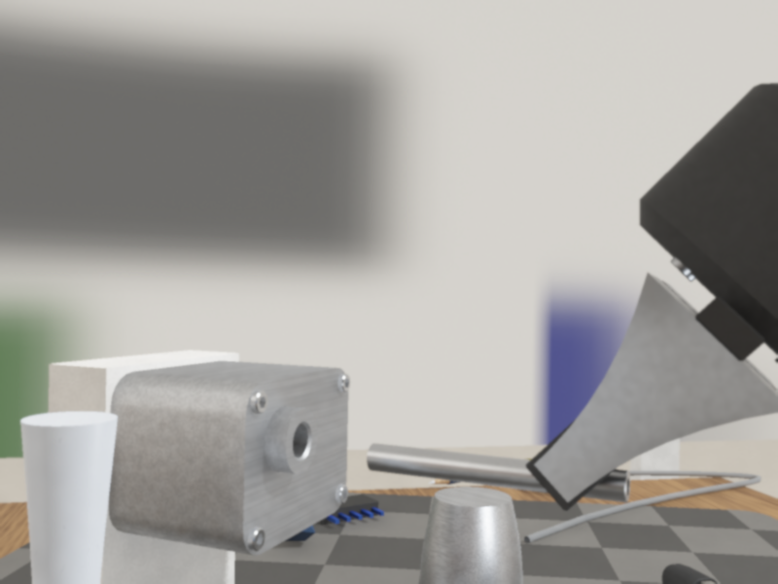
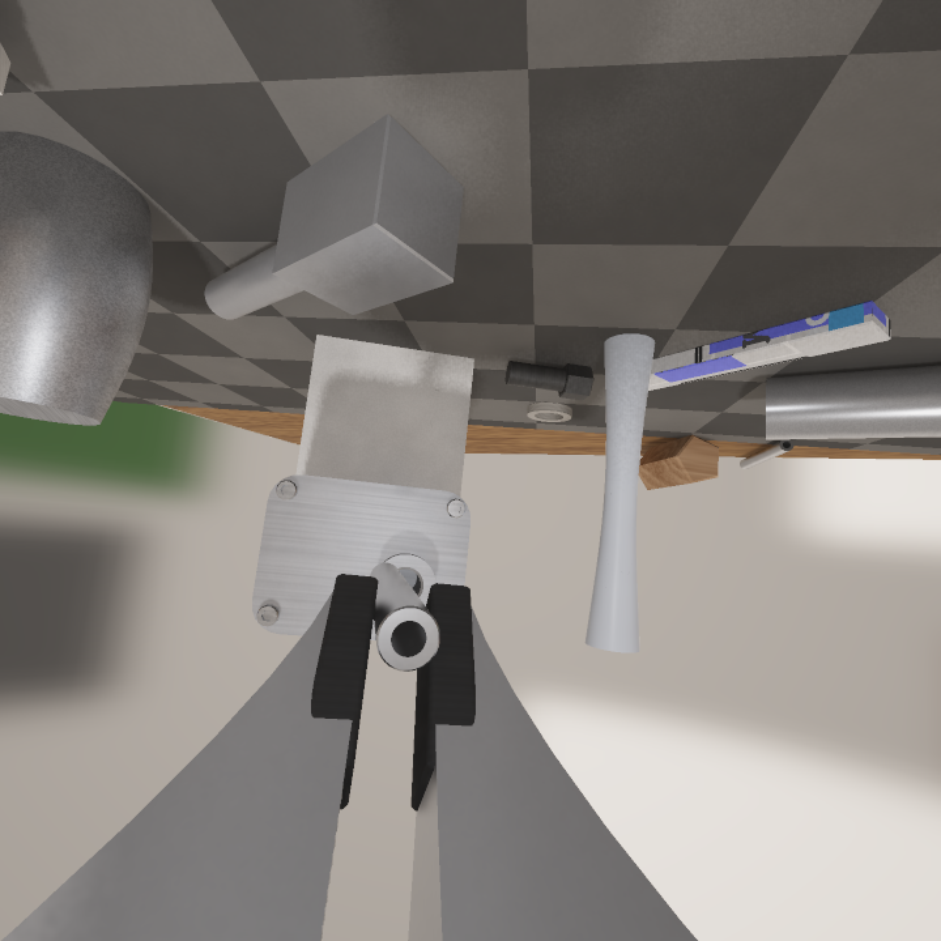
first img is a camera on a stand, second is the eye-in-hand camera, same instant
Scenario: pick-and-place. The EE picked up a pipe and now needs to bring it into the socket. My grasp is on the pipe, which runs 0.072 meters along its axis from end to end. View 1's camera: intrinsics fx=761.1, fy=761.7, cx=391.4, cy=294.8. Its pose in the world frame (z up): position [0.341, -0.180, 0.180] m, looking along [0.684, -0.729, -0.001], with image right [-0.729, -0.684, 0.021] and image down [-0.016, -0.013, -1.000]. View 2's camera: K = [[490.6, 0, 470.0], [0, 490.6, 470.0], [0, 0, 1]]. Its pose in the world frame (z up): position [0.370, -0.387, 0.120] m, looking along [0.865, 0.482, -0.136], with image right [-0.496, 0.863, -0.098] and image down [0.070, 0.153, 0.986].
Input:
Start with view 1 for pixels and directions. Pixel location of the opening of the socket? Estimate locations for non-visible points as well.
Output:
[302, 441]
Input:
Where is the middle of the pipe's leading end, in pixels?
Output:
[373, 456]
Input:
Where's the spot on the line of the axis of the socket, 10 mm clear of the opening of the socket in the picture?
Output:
[332, 444]
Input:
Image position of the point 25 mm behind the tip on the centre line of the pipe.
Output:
[453, 466]
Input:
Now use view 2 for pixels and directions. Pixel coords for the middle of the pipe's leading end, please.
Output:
[385, 577]
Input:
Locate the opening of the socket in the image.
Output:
[404, 585]
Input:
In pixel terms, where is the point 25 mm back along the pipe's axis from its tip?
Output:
[389, 589]
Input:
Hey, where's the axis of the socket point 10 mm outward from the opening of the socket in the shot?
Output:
[405, 589]
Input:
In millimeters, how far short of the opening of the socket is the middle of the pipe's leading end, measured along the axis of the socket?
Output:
20.0 mm
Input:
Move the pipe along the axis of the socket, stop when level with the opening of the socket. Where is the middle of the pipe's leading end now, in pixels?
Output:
[385, 571]
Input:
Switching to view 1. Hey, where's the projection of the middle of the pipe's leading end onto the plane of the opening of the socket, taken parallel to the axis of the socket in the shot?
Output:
[312, 450]
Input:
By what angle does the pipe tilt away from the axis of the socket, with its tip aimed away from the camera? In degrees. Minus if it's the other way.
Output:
3.1
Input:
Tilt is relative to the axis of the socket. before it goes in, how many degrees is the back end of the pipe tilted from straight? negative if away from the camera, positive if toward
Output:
+3.1°
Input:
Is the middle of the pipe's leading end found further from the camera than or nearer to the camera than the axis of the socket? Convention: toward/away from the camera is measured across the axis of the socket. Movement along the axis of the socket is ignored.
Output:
further
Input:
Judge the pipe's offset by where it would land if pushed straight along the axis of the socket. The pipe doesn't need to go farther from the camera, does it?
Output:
No, it doesn't.
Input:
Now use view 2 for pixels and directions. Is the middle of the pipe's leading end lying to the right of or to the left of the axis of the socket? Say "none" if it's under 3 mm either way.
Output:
left
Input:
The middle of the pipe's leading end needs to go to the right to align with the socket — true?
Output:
yes
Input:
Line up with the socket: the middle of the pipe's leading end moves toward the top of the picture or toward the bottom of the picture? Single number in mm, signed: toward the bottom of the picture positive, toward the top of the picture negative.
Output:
4.4
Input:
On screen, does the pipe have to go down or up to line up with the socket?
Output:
Down
